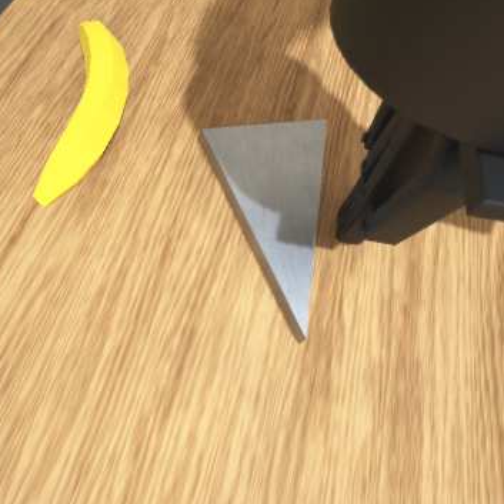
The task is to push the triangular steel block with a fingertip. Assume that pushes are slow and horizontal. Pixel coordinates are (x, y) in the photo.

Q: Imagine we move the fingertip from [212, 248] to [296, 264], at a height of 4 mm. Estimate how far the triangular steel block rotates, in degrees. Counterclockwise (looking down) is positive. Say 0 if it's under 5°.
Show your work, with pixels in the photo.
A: In the photo, it goes mostly right.
The center of mass is at [273, 190].
The push's line passes below the center of mass.
Pushing right, below the center of mass, turns it counterclockwise.
Answer: 26
